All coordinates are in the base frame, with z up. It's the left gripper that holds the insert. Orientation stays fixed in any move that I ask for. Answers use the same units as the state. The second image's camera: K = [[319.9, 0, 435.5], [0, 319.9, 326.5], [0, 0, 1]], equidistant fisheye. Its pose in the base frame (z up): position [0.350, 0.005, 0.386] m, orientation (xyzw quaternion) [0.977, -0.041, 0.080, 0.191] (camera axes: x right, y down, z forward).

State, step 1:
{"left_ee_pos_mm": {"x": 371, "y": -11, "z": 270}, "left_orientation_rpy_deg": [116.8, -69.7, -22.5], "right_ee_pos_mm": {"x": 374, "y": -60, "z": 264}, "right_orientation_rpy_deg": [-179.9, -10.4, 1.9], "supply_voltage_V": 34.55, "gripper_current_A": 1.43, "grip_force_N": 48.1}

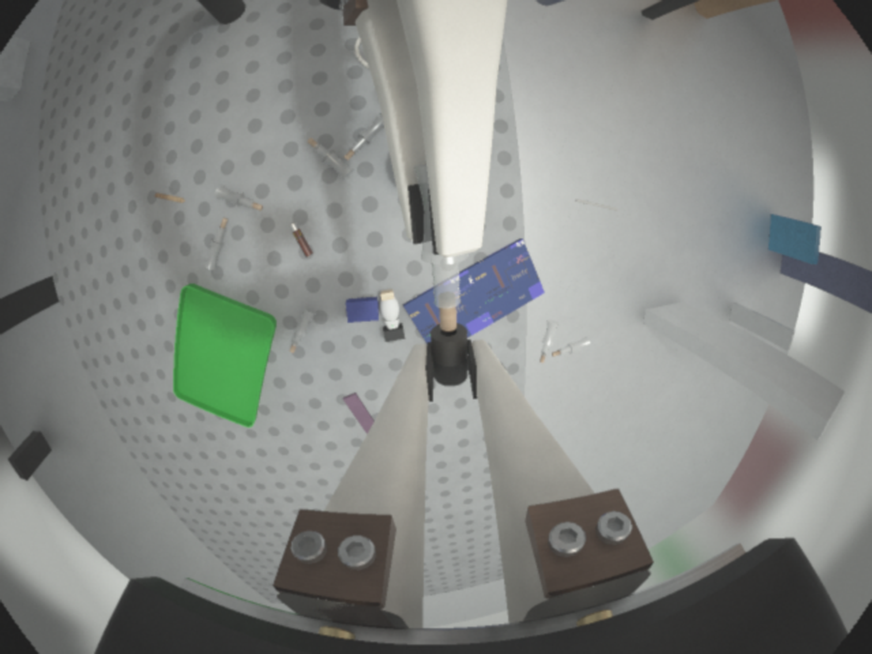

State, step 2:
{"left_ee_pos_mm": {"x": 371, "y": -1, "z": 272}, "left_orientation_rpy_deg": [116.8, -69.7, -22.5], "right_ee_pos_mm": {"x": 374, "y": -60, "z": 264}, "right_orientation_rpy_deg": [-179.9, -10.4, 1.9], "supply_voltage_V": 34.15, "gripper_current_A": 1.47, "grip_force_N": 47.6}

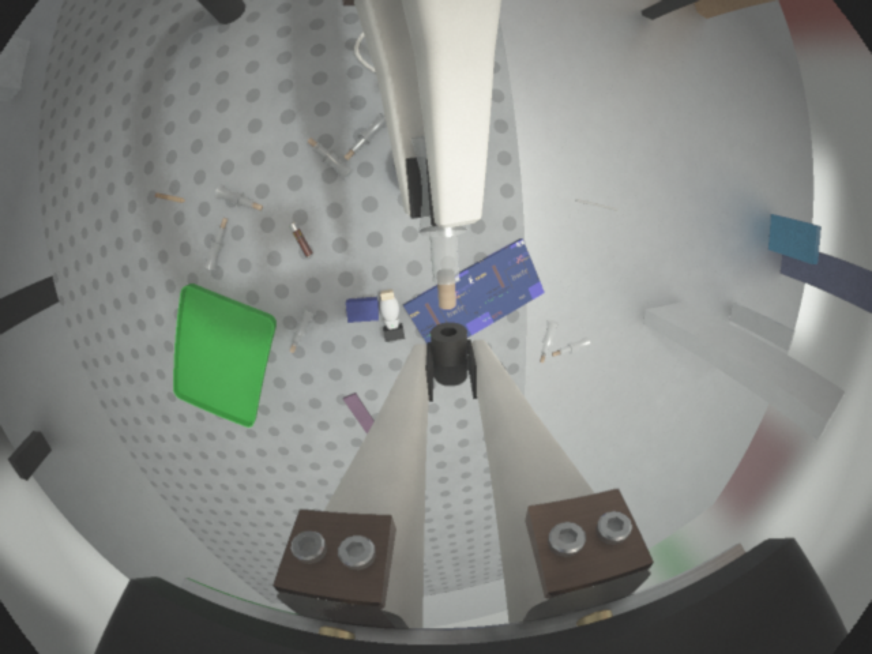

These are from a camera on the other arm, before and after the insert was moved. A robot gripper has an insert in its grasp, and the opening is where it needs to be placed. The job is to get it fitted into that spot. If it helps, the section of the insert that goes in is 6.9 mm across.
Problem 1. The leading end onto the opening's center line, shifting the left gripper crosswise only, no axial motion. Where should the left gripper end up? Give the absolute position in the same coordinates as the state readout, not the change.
{"x": 371, "y": -1, "z": 272}
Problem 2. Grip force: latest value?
47.6 N
